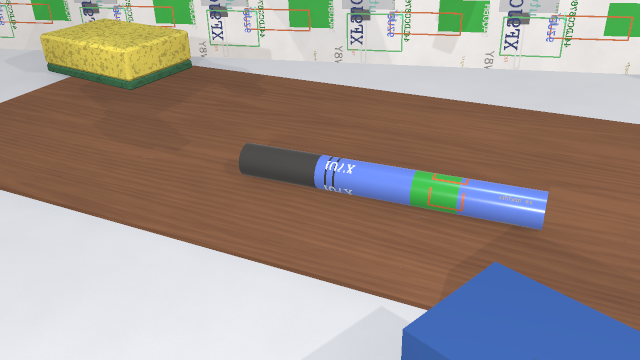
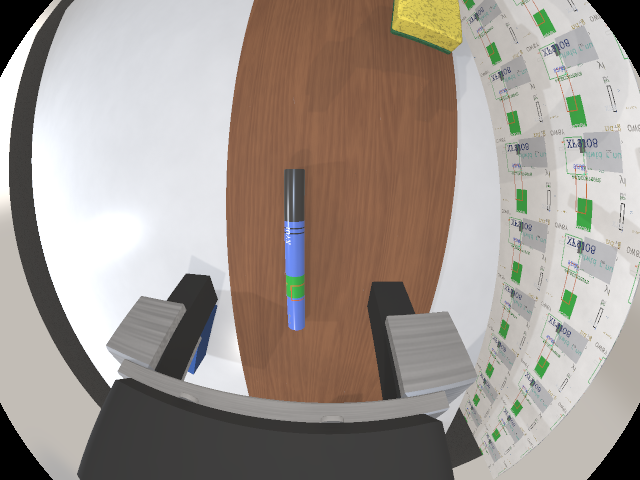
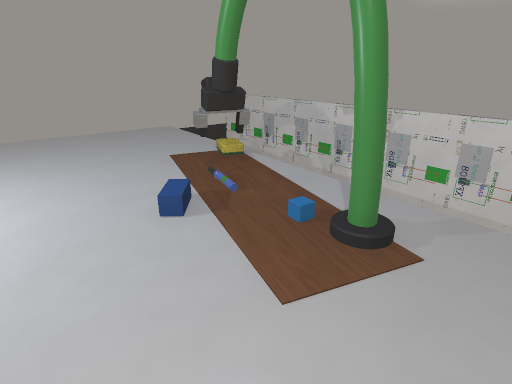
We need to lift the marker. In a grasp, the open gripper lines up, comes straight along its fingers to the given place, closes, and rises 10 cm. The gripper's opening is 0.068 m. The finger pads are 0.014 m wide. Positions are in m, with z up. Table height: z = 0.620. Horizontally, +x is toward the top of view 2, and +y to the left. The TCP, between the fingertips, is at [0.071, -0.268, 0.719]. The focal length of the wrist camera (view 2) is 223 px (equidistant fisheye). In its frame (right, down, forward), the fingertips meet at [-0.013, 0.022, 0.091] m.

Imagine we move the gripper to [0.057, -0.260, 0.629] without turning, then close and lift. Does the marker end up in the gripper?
Yes.

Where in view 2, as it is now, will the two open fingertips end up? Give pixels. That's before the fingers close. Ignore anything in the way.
[256, 253] and [337, 255]

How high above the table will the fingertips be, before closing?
0.009 m

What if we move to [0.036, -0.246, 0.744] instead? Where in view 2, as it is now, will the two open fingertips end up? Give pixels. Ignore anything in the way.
[172, 368] and [315, 392]

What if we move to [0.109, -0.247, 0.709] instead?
[179, 203] and [319, 200]
